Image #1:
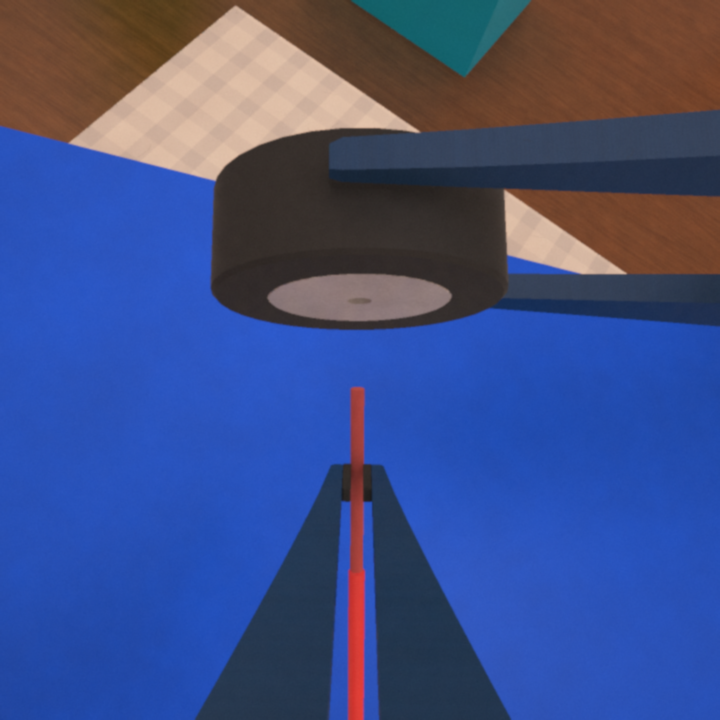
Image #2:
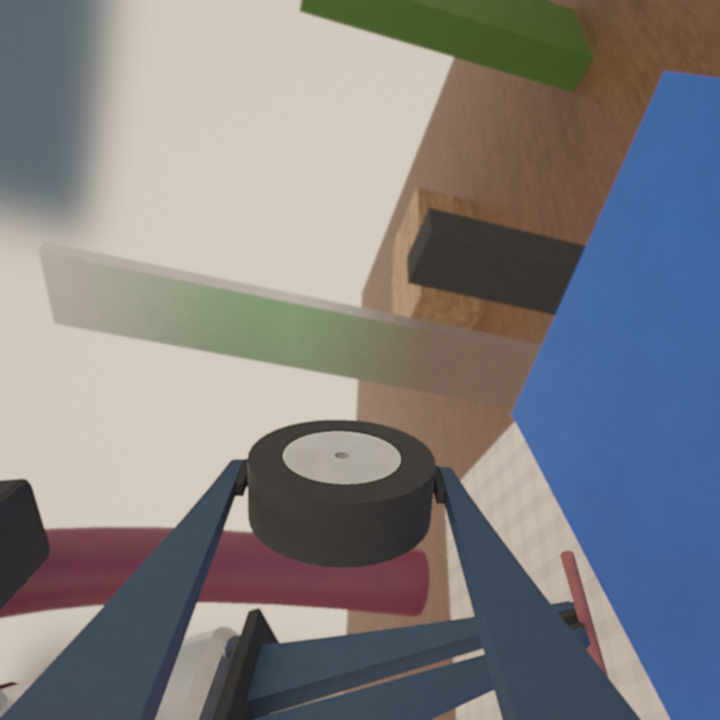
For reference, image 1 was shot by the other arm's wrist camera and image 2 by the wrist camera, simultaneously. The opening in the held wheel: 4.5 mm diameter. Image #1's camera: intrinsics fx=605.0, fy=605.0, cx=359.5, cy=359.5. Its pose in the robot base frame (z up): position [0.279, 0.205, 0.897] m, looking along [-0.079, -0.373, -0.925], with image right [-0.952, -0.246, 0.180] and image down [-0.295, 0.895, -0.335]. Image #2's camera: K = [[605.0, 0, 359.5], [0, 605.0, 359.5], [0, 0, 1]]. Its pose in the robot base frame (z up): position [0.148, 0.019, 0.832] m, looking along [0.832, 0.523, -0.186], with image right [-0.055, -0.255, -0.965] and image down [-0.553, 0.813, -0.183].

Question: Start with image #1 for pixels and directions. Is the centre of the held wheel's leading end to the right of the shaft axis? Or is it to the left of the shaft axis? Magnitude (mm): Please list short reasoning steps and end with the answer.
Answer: Leading end at x=359, y=301, shaft at x=357, y=388
Gap along the axis ≈ 33.5 mm
Pushed straight on, it lands at x=358, y=468
Its miss has a component of 1.5 px to the right
Scale that way ≈ 4.03 px/mm
Offset = 1.5 / 4.03 = 0.4 mm
So: 0.4 mm right

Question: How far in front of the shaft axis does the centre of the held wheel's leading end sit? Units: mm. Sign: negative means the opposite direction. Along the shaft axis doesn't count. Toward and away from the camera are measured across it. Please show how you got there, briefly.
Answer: Image #1: leading end at x=359, y=301, shaft at x=357, y=388
Image #2: leading end at x=339, y=513, shaft at x=567, y=554
Let g be the gap along the axis, d the offset away from image #1's camera, and s the offset to the right in image #1
s ≈ 0.4 mm
In image #1 it looks 16.4 mm out along the axis: 0.97 g + 0.26 d = 16.4
In image #2 it looks -60.6 mm across the axis (right is positive): 1.0 d + 0.09 s = -60.6
Solving: g = 33.2 mm, d = -60.6 mm
So: 60.6

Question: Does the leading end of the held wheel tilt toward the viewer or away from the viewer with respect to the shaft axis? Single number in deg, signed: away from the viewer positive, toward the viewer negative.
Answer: -21
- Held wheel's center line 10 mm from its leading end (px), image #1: x=359, y=249
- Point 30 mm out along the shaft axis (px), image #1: x=358, y=287
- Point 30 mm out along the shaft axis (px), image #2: x=542, y=469
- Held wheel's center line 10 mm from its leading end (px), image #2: x=340, y=483
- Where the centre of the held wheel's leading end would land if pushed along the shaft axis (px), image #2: x=375, y=603

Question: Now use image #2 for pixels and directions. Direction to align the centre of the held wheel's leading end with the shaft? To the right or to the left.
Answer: Right

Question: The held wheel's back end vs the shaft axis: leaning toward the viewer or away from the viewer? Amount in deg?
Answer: 1° toward
